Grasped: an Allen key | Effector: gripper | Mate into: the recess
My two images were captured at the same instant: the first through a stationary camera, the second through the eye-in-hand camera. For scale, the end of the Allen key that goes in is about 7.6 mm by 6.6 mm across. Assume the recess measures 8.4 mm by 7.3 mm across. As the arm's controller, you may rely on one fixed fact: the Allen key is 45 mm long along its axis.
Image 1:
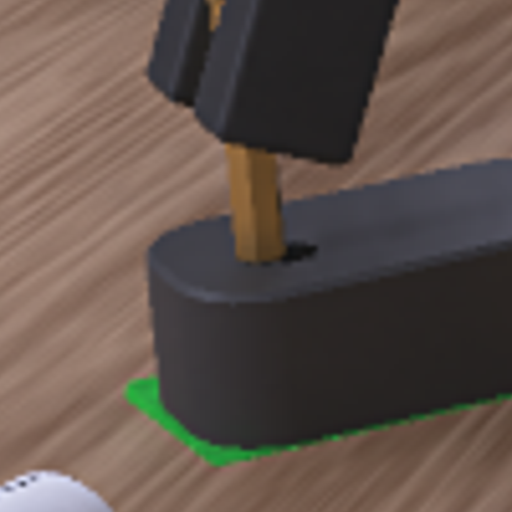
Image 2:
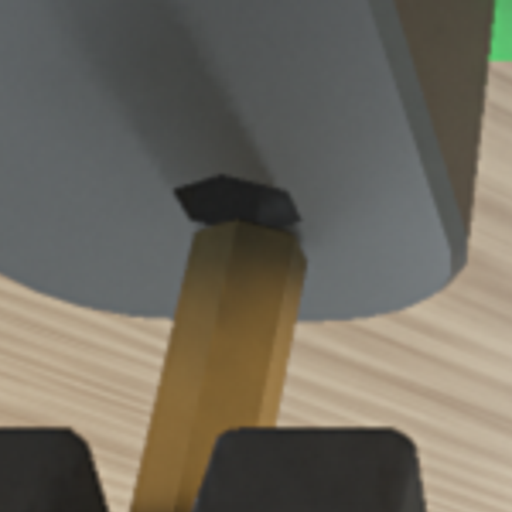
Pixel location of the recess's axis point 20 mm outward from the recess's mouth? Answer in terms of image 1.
(279,119)
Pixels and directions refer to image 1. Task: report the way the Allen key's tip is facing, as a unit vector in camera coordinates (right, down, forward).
[0.06, 0.86, 0.50]
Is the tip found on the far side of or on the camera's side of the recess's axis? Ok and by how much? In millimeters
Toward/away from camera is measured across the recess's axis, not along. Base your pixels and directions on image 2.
far side, 4.3 mm
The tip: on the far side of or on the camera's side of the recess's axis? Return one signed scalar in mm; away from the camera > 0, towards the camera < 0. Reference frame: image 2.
+4.3
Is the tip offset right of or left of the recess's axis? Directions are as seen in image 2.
right
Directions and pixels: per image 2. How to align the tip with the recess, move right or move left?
left
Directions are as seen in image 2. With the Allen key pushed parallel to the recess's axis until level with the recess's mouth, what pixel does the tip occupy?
(253,237)
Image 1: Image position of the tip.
(261,257)
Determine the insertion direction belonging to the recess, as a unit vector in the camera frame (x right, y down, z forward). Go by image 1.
[0.05, 0.85, 0.52]
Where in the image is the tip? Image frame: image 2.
(252,241)
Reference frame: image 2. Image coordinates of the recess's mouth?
(238,205)
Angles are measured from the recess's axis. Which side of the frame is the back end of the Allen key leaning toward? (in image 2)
Left
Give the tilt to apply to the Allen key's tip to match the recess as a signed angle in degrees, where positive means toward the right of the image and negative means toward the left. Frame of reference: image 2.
-2°
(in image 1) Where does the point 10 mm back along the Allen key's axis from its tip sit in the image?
(255,190)
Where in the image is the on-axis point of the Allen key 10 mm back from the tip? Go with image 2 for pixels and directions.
(222,384)
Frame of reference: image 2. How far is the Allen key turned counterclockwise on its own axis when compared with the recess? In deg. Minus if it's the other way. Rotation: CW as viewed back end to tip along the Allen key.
0
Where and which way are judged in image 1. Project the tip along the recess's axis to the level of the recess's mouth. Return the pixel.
(261,258)
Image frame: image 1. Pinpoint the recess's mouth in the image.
(290,252)
